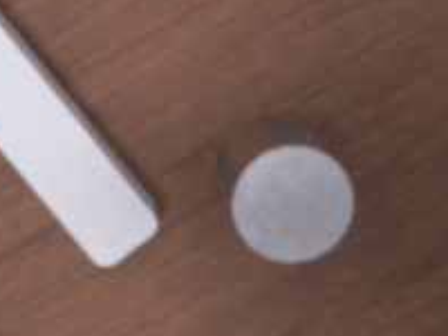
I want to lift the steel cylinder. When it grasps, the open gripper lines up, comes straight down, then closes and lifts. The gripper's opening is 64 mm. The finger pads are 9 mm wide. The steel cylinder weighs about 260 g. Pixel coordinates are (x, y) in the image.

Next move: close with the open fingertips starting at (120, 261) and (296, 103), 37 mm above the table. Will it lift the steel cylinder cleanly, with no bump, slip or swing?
No.
